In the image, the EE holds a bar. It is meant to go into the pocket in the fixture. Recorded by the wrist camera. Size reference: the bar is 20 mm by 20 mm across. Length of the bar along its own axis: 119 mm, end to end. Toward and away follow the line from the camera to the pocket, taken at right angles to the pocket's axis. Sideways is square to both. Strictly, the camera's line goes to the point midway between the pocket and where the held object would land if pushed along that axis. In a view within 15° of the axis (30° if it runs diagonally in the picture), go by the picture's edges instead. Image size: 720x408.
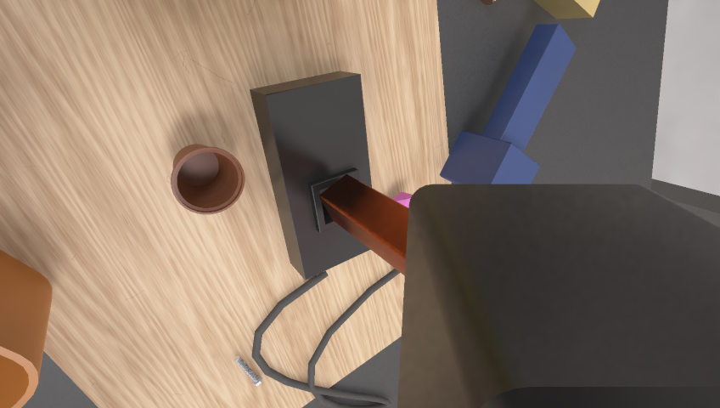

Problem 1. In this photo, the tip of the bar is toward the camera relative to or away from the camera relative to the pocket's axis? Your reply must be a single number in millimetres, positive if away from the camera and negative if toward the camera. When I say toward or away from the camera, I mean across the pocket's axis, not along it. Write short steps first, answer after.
Tip at [340, 198], pocket at [339, 201]
Gap along the axis ≈ 8.0 mm
Pushed straight in, it lands at [333, 193]
Its miss has a component of 9.2 px toward the camera
Scale that way ≈ 1.43 px/mm
Offset = 9.2 / 1.43 = 6.4 mm
So: -6.4

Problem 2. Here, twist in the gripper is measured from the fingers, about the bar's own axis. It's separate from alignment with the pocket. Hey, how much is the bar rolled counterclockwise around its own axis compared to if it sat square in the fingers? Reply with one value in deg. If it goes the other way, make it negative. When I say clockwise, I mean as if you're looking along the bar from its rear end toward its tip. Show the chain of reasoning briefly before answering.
Across its tip, its midline runs from [326, 209] to [354, 187]
Square in the fingers, that would run from [324, 202] to [356, 194]
So it's rolled about 27° counterclockwise
So: 27

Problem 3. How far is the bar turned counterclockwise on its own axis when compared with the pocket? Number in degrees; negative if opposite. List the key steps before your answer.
Across its tip, its midline runs from [326, 209] to [354, 187]
Matched to the pocket, that would run from [324, 204] to [356, 192]
So it's rolled about 20° counterclockwise
So: 20

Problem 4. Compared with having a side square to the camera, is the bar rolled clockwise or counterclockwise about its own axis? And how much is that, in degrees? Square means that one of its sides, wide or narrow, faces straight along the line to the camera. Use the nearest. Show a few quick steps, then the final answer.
Across its tip, its midline runs from [326, 209] to [354, 187]
Square to the camera, that would run from [330, 213] to [350, 182]
So it's rolled about 22° clockwise
So: Clockwise, 22°

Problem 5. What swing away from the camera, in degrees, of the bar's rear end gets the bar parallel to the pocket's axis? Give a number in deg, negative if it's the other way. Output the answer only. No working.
0

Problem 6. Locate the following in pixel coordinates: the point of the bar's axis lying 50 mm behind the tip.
[397, 235]

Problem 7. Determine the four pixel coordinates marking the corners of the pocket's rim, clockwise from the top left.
[319, 190], [353, 178], [357, 211], [325, 224]

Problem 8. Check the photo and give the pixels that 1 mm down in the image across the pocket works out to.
1.8

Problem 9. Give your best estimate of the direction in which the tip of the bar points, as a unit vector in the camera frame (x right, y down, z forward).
[-0.54, -0.34, 0.77]
